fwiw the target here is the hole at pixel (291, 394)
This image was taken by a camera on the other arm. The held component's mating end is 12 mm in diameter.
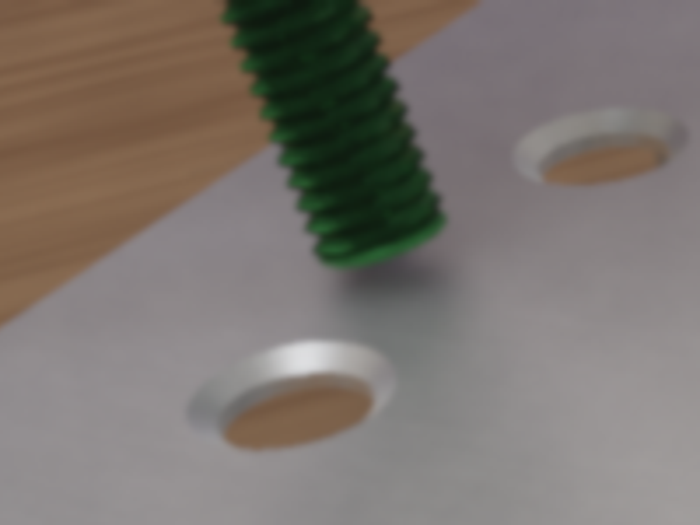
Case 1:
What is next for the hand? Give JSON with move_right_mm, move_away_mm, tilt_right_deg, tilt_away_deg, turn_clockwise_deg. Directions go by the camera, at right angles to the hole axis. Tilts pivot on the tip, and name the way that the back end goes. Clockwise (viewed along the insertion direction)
{"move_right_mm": -10.4, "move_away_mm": -17.6, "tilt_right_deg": 7, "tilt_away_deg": -10, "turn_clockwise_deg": 0}

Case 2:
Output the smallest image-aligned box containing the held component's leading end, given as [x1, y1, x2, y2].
[319, 215, 449, 270]

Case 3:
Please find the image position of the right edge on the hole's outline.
(370, 377)

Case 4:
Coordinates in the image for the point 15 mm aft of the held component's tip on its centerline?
(316, 65)

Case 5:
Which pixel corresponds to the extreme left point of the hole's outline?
(212, 412)

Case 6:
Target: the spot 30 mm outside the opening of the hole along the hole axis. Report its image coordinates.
(178, 16)

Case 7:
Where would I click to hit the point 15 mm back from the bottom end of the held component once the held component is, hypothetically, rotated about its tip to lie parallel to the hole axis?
(340, 68)

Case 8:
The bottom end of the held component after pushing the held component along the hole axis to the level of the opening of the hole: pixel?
(391, 271)

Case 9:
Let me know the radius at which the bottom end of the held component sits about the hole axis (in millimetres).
20.5 mm
